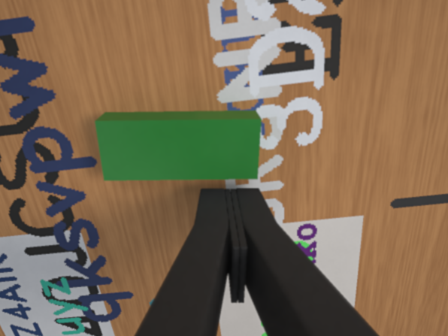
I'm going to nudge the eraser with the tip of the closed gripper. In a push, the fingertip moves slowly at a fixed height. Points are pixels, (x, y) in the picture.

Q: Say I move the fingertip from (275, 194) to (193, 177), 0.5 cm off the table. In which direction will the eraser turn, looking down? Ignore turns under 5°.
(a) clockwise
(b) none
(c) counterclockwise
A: b
